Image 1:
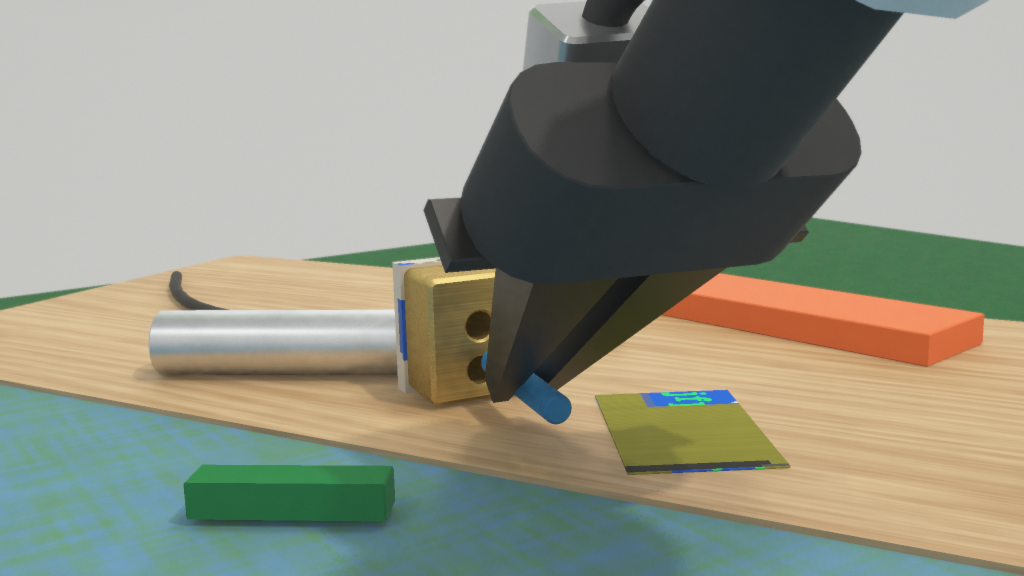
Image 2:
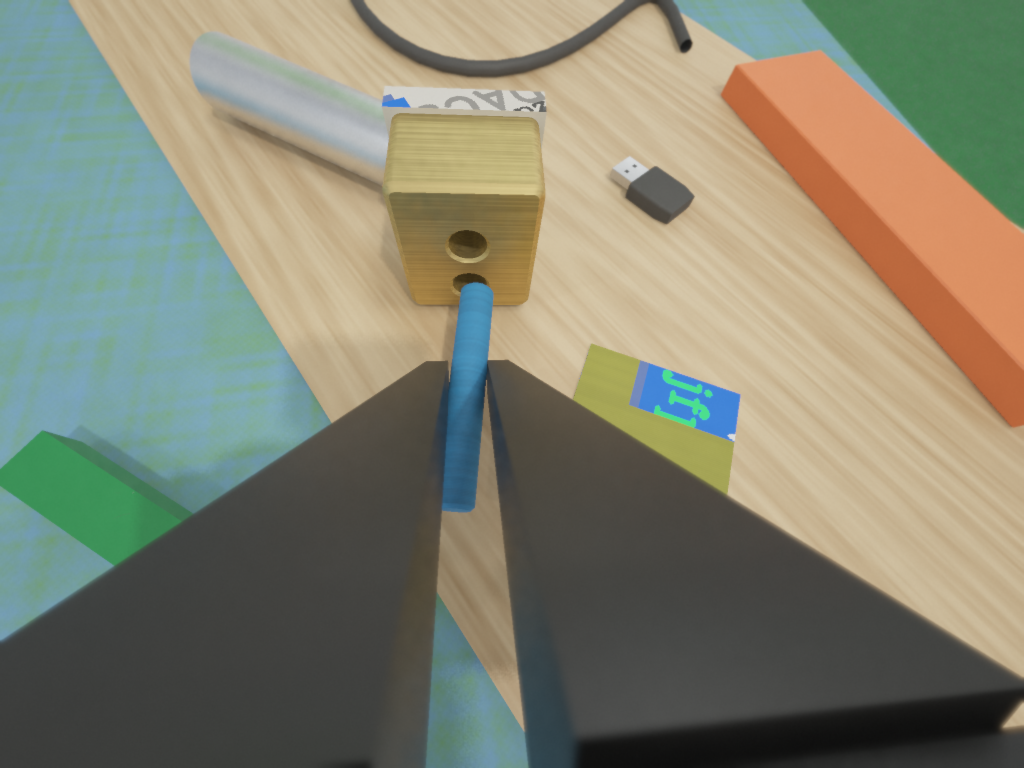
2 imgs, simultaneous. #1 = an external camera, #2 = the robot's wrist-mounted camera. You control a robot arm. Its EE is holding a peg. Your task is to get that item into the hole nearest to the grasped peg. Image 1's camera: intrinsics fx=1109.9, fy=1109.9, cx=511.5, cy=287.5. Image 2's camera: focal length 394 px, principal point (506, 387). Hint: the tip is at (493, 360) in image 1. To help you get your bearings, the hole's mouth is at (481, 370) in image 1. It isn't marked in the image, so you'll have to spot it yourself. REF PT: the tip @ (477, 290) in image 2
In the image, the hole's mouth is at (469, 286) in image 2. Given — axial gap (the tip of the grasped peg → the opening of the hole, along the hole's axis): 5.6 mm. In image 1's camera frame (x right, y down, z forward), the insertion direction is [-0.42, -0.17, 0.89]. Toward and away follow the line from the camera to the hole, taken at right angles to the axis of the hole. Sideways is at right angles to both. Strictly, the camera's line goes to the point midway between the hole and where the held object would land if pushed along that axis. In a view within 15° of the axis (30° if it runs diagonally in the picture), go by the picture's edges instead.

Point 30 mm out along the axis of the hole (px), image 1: (513, 389)
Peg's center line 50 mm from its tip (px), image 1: (539, 395)
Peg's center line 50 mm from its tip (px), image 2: (461, 442)
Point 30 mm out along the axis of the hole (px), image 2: (469, 365)
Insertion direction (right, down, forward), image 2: [-0.03, -0.92, 0.40]
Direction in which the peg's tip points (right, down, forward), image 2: [0.06, -0.91, 0.40]
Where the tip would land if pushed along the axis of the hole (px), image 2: (477, 276)
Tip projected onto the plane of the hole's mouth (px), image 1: (487, 357)

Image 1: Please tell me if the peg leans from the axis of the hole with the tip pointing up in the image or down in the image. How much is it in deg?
Up, 3°

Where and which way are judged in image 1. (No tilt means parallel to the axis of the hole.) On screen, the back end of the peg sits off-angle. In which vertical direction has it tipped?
Down

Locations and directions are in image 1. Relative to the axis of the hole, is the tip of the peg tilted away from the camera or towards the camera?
Away

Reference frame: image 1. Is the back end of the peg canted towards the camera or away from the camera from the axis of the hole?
Towards

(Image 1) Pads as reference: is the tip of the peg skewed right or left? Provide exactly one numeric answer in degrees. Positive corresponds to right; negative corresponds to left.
7
